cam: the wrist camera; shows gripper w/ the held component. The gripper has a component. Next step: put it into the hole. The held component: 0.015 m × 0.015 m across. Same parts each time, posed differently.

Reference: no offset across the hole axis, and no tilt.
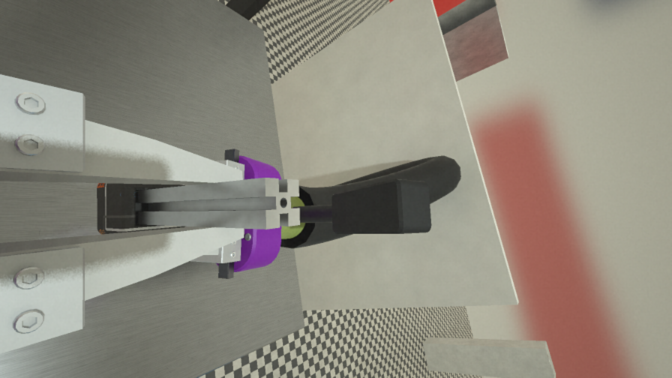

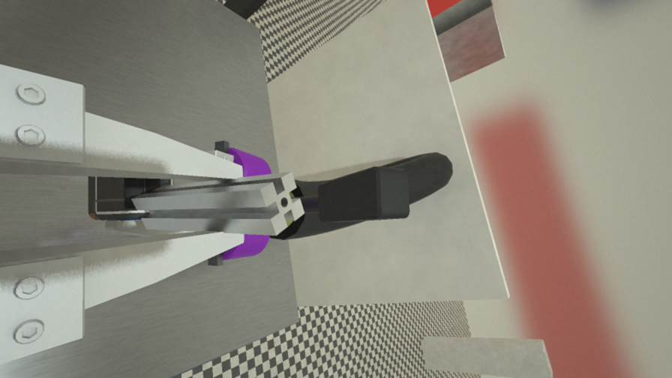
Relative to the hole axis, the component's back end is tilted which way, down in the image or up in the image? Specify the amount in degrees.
0°

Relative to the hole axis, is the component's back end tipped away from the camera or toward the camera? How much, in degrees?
0°

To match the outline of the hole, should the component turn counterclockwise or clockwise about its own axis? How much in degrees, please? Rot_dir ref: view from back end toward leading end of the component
Clockwise, 23°

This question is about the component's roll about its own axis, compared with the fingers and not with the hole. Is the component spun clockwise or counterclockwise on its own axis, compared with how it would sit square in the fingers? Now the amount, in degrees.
Counterclockwise, 23°
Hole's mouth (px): (144, 191)

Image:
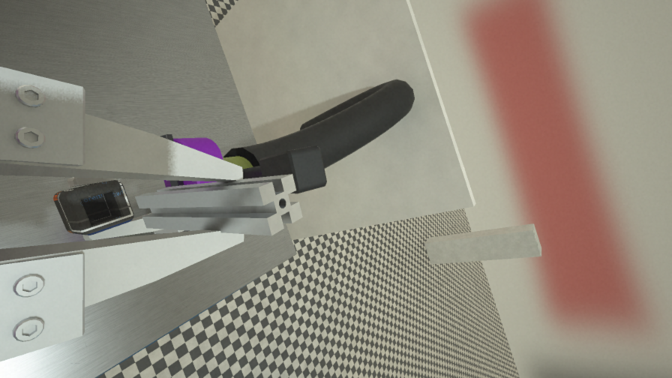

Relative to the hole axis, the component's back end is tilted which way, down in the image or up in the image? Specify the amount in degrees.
0°

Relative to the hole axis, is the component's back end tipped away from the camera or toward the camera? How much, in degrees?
0°

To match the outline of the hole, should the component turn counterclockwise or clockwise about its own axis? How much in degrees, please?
0°

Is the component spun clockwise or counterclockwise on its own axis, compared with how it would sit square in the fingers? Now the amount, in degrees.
Counterclockwise, 18°
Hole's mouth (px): (102, 208)

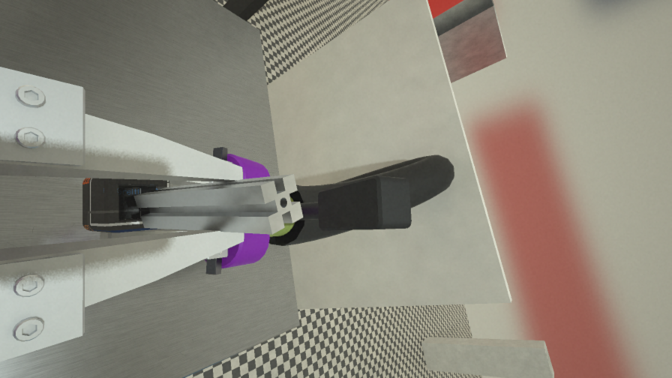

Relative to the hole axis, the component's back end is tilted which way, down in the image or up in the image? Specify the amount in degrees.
0°

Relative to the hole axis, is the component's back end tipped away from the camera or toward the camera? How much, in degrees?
0°

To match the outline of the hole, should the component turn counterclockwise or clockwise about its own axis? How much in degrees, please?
Clockwise, 16°

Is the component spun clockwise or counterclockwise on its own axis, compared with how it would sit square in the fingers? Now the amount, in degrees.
Counterclockwise, 16°
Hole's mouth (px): (139, 202)

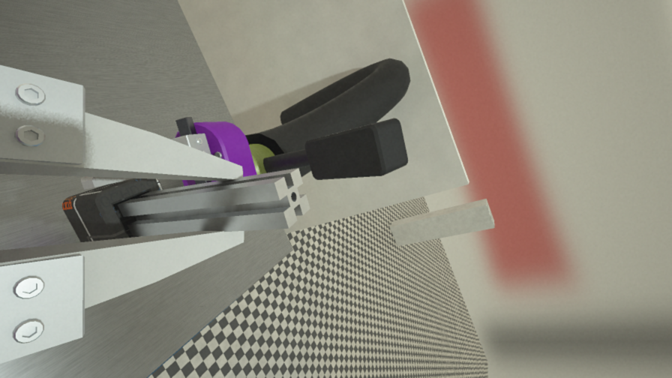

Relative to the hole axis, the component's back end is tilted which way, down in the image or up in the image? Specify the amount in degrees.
0°

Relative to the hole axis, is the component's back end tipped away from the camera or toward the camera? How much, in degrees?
0°

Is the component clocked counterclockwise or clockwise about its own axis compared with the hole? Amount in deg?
0°

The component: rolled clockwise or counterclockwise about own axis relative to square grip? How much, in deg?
Counterclockwise, 22°
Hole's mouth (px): (140, 213)

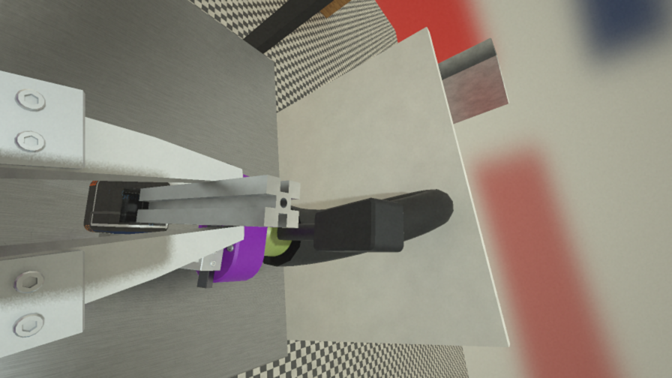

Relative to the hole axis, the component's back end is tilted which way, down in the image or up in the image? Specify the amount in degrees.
0°

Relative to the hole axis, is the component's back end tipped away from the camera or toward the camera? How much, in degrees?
0°

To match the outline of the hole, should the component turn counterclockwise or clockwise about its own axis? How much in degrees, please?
0°

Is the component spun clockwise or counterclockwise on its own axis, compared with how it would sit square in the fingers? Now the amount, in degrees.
Clockwise, 7°
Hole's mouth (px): (141, 206)

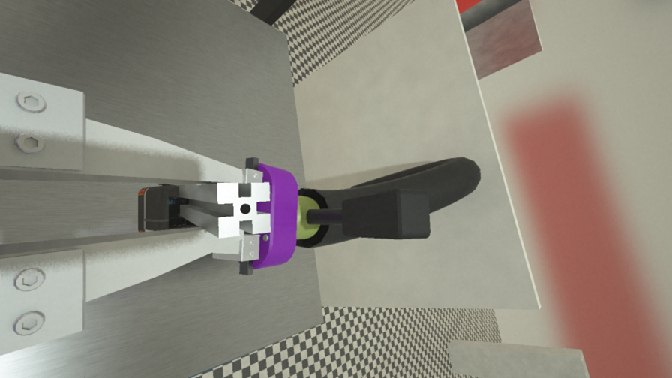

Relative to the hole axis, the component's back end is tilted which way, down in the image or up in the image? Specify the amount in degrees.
Down, 3°

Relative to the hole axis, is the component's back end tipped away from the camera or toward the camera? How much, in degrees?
Toward, 17°

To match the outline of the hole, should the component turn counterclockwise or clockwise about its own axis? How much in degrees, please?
Clockwise, 2°

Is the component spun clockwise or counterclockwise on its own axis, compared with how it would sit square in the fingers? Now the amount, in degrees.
Counterclockwise, 1°
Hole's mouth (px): (185, 212)

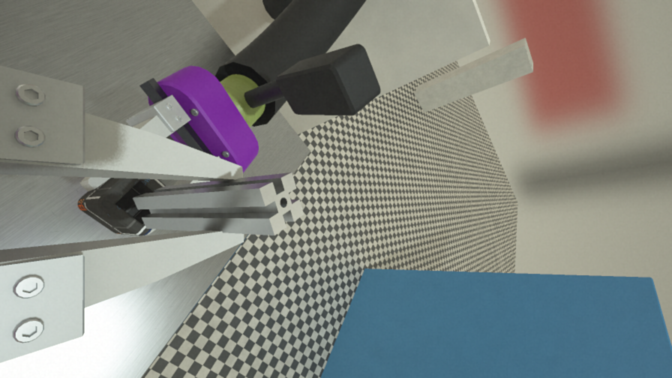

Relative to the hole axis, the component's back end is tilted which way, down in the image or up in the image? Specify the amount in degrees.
0°

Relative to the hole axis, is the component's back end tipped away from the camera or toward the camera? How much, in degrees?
0°

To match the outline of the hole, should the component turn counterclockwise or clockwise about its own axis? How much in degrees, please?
Counterclockwise, 26°

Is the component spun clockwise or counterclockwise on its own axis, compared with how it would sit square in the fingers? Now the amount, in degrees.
Counterclockwise, 22°
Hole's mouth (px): (141, 202)
